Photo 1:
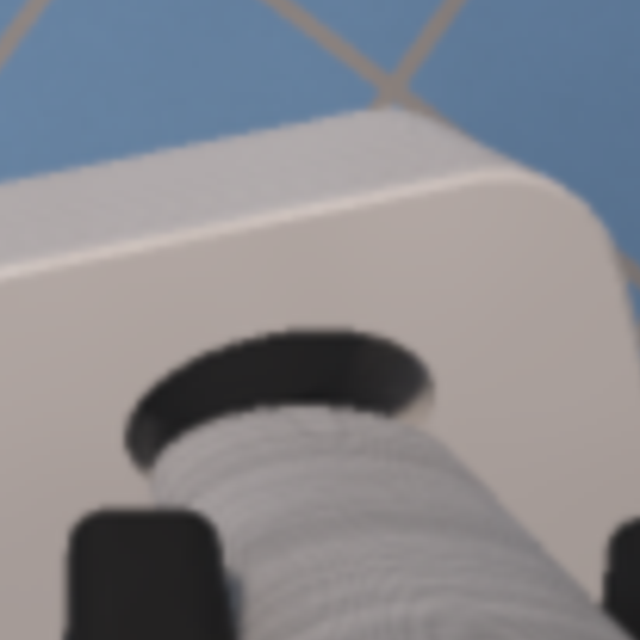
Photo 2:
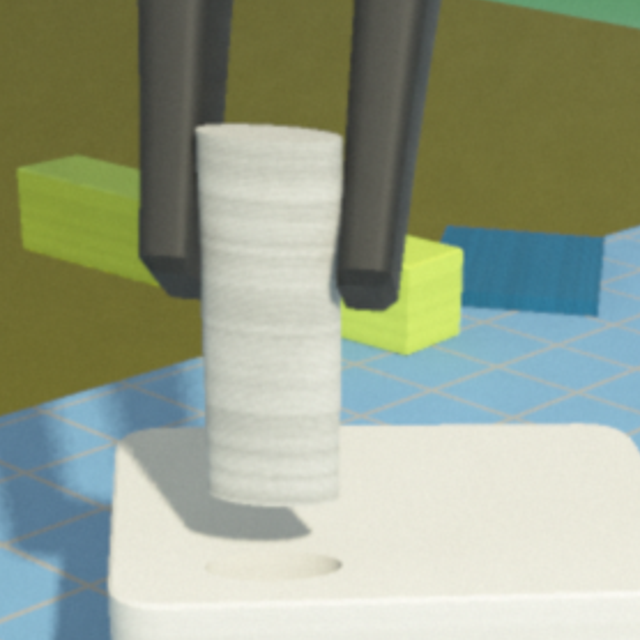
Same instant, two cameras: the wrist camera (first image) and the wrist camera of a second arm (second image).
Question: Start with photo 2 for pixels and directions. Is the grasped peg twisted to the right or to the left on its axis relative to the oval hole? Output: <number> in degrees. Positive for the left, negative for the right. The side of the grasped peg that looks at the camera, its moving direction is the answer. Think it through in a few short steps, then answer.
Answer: Across its tip, its midline runs from (209, 489) to (338, 498)
Matched to the oval hole, that would run from (208, 495) to (338, 492)
So it's rolled about 12° to the left
So: 12
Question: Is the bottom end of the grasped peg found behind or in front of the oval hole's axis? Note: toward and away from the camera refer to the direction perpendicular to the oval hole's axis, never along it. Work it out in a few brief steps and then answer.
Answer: Photo 2: tip at (273, 494), oval hole at (274, 566)
Photo 1: tip at (310, 486), oval hole at (280, 414)
Let g be the gap along the axis, d the offset away from photo 2's camera, and s the offset to the right in photo 2
s ≈ 0.0 mm
In photo 2 it looks 9.5 mm out along the axis: 0.9 g + 0.43 d = 9.5
In photo 1 it looks 3.8 mm out along the axis: 0.23 g + 0.87 d - 0.45 s = 3.8
Solving: g = 9.7 mm, d = 1.8 mm
So: Behind
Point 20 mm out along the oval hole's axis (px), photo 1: (335, 493)
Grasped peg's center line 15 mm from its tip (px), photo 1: (357, 554)
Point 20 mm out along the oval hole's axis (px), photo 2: (272, 425)
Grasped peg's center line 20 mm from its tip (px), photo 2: (271, 348)
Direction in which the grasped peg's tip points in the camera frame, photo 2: [-0.06, 0.88, 0.48]
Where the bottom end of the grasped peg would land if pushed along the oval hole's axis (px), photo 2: (274, 560)
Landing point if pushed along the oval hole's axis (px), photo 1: (285, 448)
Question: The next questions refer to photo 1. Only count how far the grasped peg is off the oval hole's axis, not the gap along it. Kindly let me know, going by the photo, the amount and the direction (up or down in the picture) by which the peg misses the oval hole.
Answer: Down, 1.8 mm
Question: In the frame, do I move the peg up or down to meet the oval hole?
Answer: up
